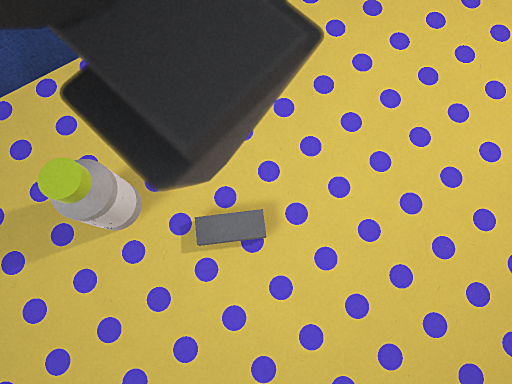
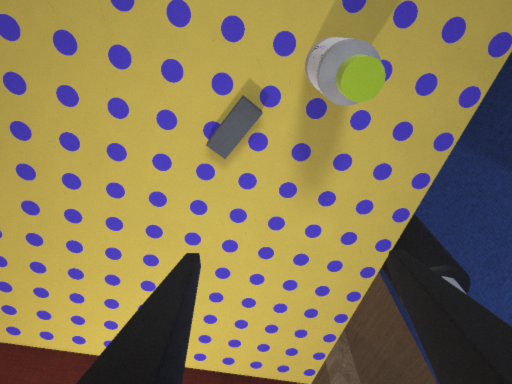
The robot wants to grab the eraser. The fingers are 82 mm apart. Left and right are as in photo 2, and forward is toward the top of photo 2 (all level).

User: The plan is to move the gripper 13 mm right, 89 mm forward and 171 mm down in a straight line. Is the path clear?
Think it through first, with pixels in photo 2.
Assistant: Path of the gripper's tip: (294, 257) to (290, 26)
Height above the table: 194 mm to 23 mm
After 115 mm, a finger hits the bottle at (362, 84).
Answer: No
